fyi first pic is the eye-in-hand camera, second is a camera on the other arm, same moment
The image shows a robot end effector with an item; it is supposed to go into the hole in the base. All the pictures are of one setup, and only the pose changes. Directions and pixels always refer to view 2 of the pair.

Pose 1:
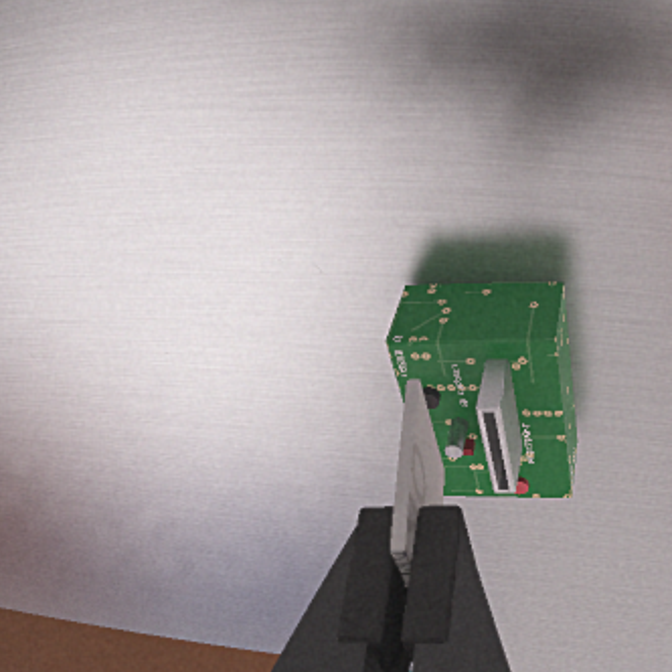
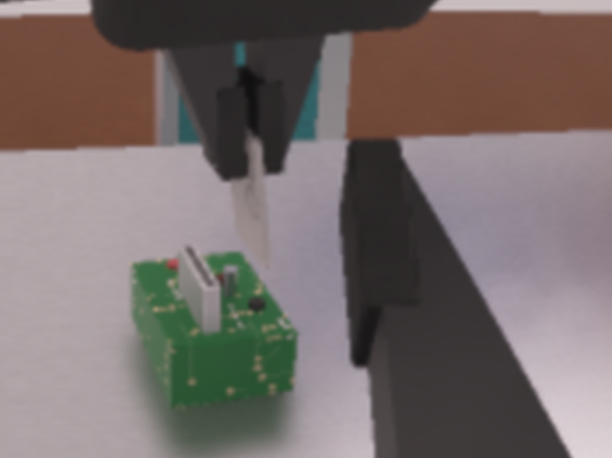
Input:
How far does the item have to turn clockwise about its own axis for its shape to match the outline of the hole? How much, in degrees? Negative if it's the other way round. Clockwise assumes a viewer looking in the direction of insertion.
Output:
-1
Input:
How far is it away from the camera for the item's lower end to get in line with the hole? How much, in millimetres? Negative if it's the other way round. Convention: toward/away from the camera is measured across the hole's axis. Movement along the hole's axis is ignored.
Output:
23.5
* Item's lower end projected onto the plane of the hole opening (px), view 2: (250, 309)

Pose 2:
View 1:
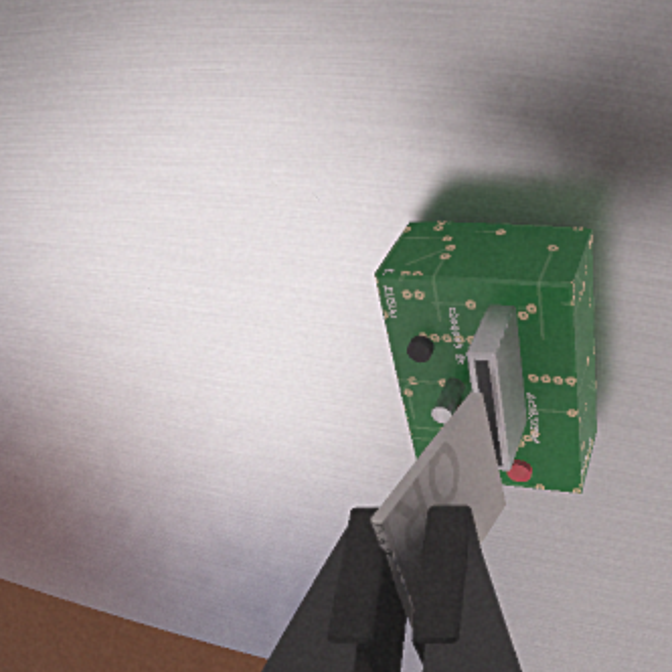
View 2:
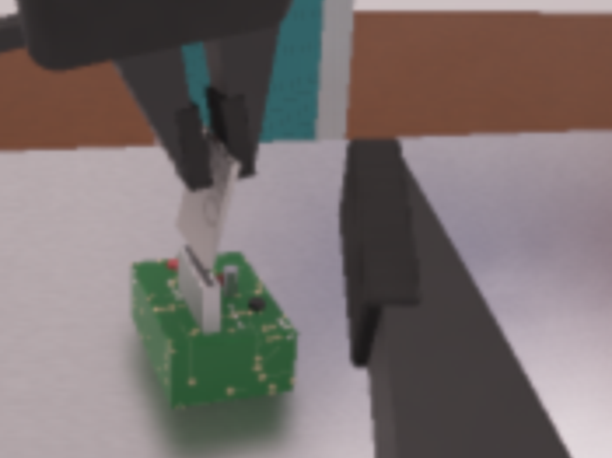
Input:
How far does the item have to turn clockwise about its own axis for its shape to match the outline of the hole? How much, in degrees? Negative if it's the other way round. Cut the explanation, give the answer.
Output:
6
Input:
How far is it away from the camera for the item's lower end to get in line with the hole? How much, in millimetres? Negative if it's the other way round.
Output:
-4.6
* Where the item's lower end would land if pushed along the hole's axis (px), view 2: (193, 257)

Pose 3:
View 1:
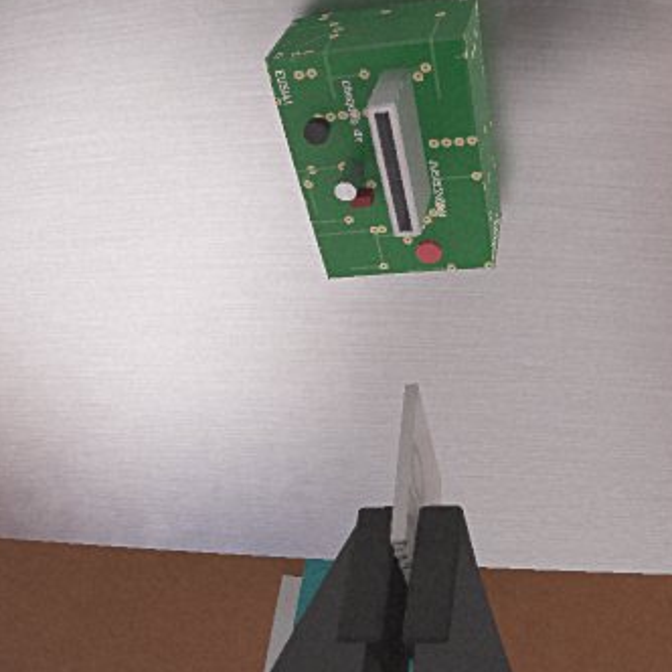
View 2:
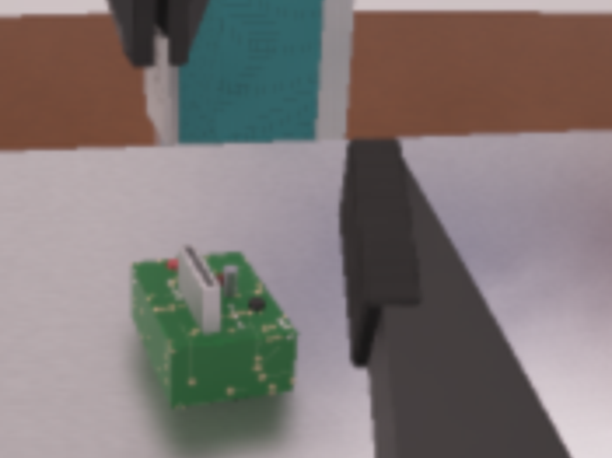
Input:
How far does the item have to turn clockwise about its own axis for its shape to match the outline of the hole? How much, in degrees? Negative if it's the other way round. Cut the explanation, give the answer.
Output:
0
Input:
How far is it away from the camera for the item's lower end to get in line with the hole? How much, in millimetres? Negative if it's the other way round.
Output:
-32.8
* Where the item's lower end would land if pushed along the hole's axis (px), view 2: (159, 215)

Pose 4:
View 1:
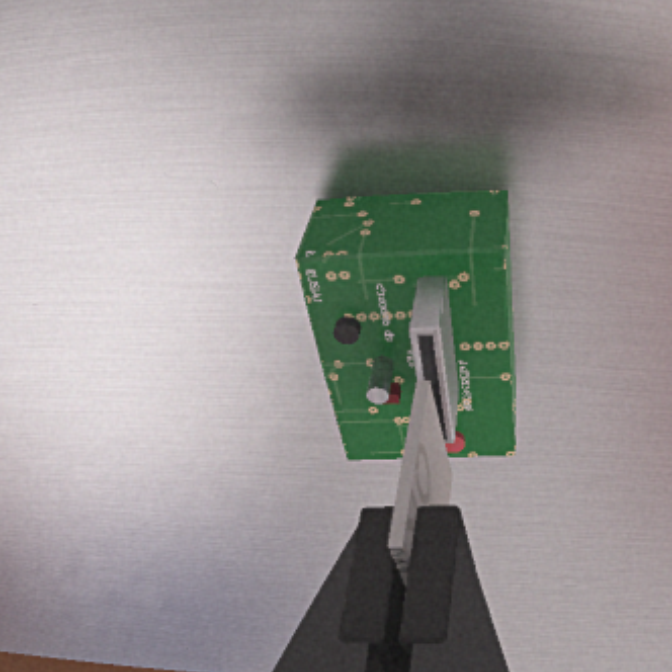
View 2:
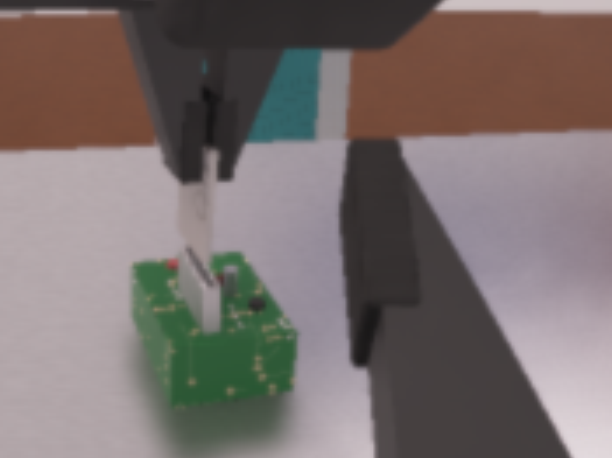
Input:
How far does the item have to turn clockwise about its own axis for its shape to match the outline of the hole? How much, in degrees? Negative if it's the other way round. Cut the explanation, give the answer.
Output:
3
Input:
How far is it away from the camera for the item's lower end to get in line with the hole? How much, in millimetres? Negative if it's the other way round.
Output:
-6.8
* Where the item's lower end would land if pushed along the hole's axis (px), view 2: (192, 254)
